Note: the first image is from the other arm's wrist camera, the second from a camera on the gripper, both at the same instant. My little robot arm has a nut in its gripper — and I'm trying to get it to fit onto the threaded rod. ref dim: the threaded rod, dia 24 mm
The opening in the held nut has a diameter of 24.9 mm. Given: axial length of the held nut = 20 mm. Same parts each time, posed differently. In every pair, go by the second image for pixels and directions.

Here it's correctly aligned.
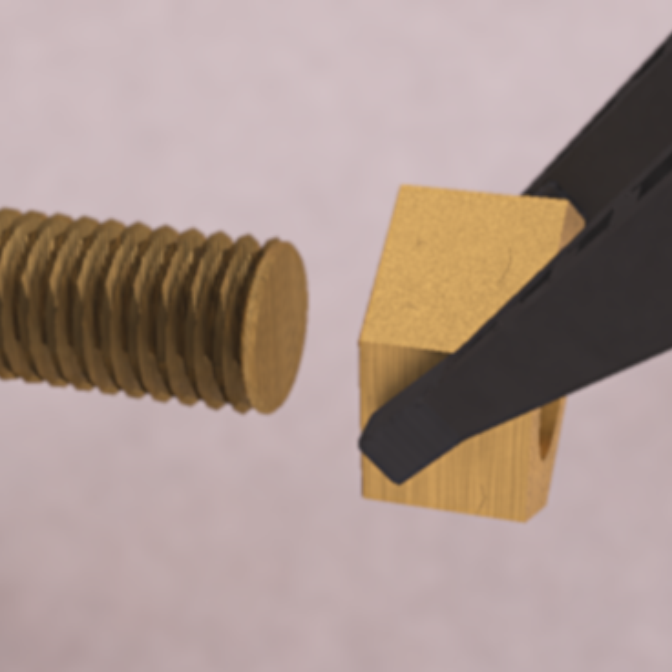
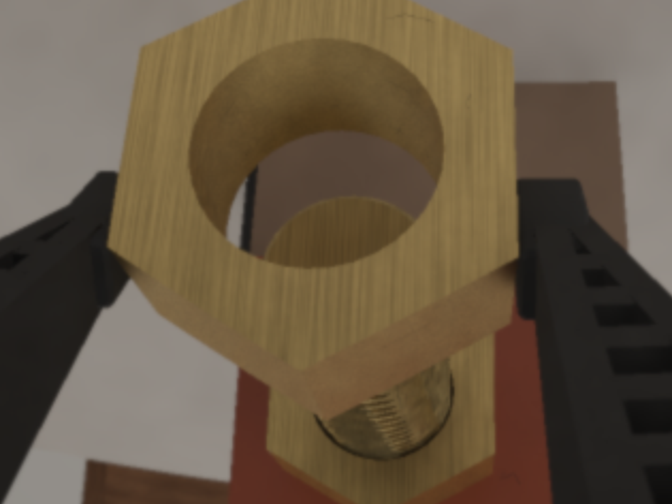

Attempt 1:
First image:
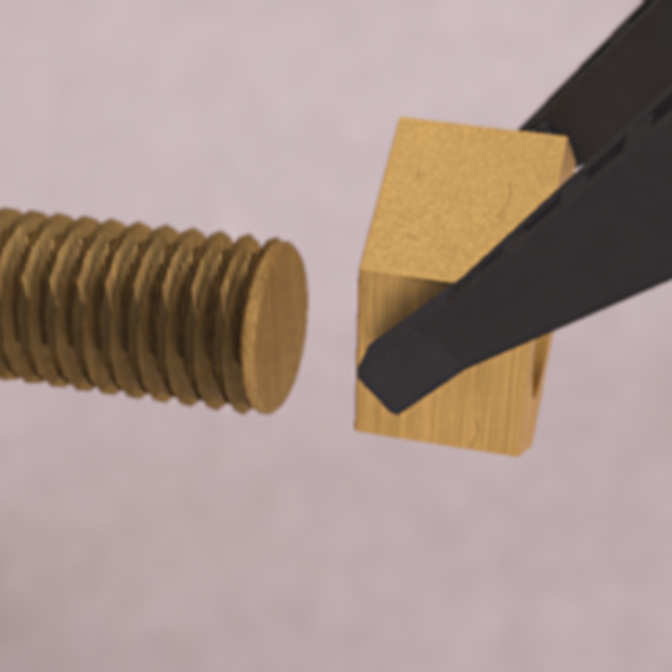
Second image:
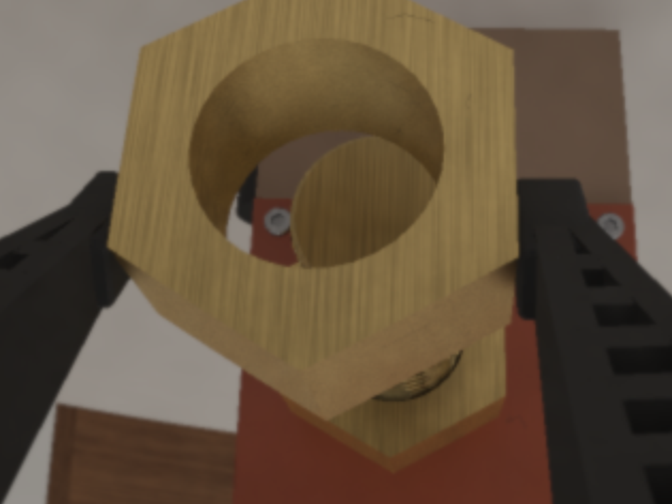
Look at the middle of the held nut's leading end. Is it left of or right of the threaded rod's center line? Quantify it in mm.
5 mm left

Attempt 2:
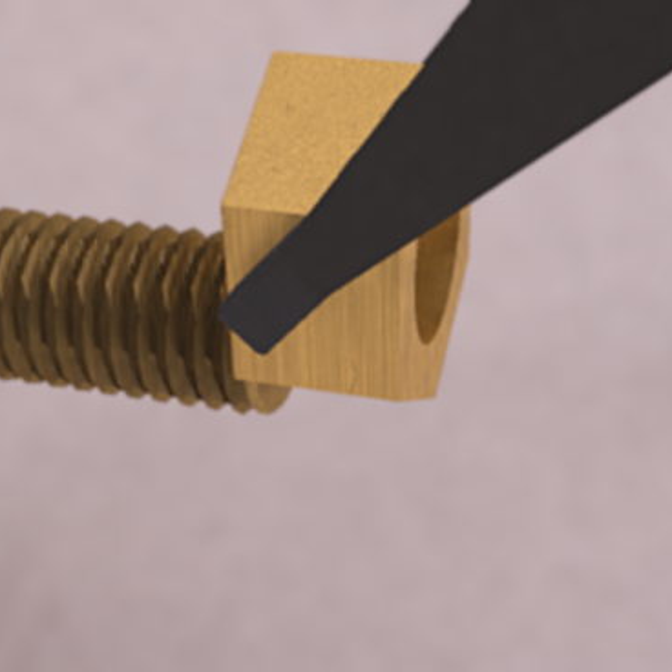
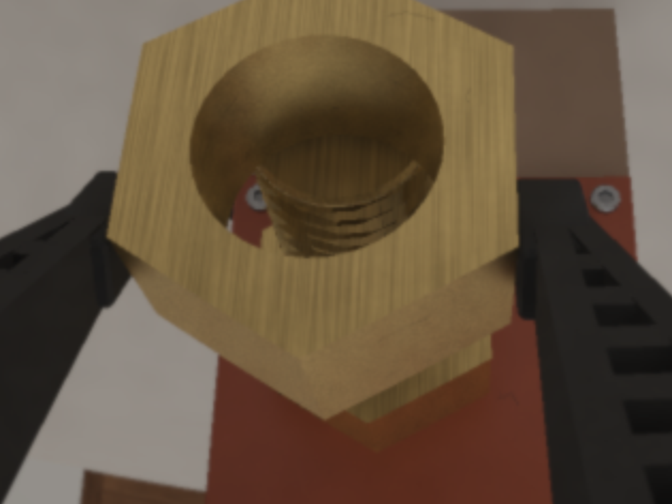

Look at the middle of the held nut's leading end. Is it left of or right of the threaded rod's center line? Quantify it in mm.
3 mm left

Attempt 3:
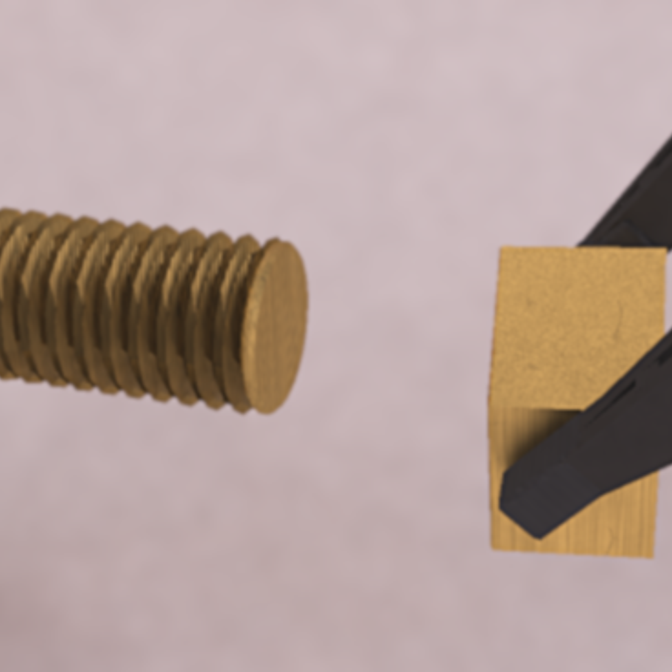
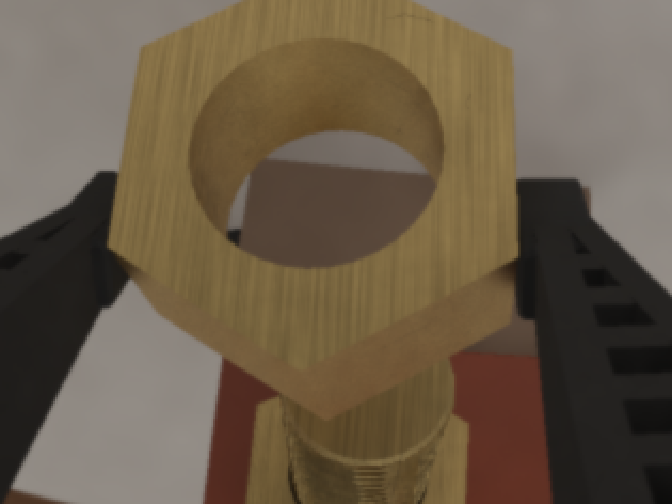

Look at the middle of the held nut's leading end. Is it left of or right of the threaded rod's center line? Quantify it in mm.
5 mm left
